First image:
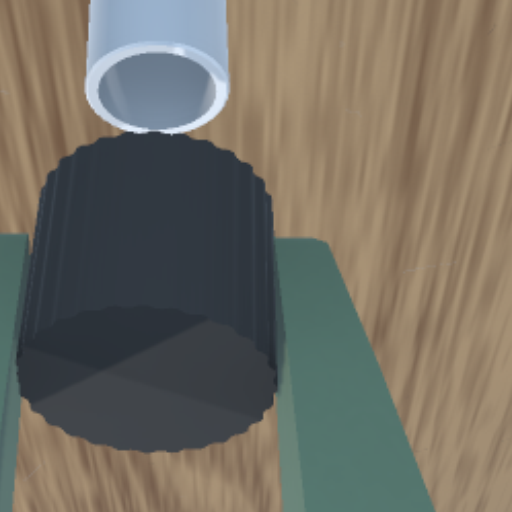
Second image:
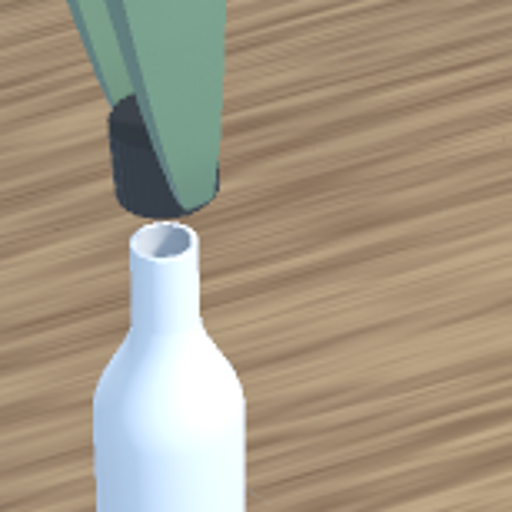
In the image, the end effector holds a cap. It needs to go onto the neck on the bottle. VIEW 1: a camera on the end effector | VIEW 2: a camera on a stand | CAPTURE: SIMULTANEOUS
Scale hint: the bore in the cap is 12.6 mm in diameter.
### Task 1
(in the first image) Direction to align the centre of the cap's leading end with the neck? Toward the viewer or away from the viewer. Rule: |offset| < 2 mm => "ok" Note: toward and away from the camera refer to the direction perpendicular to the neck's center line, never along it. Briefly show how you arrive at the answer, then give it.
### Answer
The first image: leading end at [155, 210], neck at [157, 92]
The second image: leading end at [167, 187], neck at [163, 240]
Let g be the gap along the axis, d the offset away from the first image's camera, and s the offset to the right in the first image
s ≈ 0.0 mm
In the first image it looks 8.4 mm out along the axis: 0.76 g + 0.65 d = 8.4
In the second image it looks 0.8 mm across the axis (right is positive): 0.92 d - 0.39 s = 0.8
Solving: g = 10.3 mm, d = 0.9 mm
Answer: ok

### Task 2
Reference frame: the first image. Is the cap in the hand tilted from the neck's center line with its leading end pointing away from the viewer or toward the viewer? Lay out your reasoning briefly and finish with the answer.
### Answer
Leading end at [155, 210]
10 mm back along its center line: [148, 329]
If it were straight, that would be at [154, 335]
The difference has a component of 5.9 px toward the viewer
At about 7.95 px/mm, that's 5.9 / 7.95 = 0.7 mm
Its tail end leans asin(0.7 / 10) = 4° that way, so its leading end points away from the viewer
Answer: Away

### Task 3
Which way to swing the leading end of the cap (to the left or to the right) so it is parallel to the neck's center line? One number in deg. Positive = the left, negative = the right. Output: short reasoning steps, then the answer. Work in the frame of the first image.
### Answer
Leading end at [155, 210]
10 mm back along its center line: [148, 329]
If it were straight, that would be at [154, 335]
The difference has a component of 6.4 px to the left
At about 15.27 px/mm, that's 6.4 / 15.27 = 0.4 mm
Its tail end leans asin(0.4 / 10) = 2° that way, so its leading end points to the right
Answer: 2
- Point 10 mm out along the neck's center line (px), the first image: [156, 199]
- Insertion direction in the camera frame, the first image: [0.02, -0.72, 0.69]
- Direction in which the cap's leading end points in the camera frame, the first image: [0.06, -0.67, 0.74]
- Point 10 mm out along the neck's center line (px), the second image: [162, 190]
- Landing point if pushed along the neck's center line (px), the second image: [168, 239]
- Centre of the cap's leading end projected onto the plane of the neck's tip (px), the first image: [156, 99]

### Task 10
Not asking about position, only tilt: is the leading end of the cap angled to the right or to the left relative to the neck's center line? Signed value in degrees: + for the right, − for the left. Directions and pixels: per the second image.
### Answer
3

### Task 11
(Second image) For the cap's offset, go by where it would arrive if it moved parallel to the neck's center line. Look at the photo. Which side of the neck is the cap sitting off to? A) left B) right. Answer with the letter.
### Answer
B

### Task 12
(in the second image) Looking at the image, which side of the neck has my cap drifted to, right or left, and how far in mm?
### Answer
Right, 0.8 mm
